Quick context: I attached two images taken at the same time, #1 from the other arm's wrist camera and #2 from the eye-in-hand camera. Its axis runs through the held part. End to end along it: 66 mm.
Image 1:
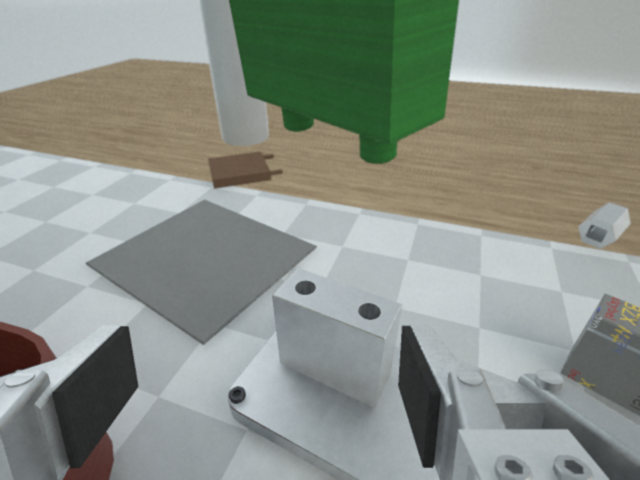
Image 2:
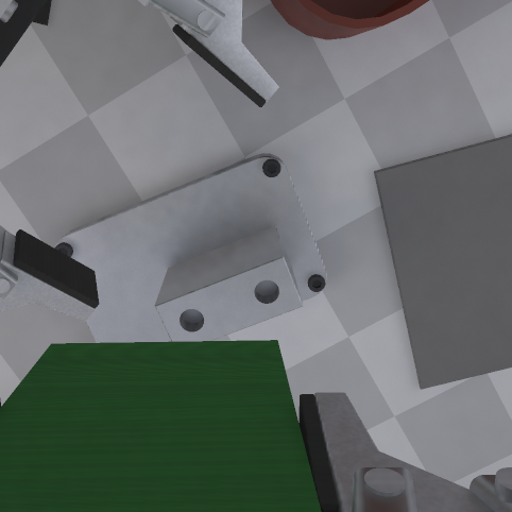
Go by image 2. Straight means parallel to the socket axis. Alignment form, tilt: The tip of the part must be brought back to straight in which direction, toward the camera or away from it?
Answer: The tip must be brought back 4° toward the camera.

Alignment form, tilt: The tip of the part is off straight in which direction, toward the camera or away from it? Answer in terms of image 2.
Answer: The tip is off straight by 4° away from the camera.

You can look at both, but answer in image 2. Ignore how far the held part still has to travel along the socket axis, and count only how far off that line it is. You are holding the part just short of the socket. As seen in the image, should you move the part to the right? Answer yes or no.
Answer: Yes

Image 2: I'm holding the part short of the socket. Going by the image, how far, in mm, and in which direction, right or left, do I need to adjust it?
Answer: 13.7 mm, right

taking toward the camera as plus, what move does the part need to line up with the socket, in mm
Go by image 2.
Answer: -11.2 mm

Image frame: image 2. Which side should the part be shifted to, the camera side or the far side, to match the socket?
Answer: The far side, 11.2 mm.

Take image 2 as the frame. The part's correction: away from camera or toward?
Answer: Away from the camera.

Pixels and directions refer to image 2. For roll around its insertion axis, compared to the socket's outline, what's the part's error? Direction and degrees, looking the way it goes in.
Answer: Clockwise 22°

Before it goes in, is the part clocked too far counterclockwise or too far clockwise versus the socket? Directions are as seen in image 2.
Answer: clockwise
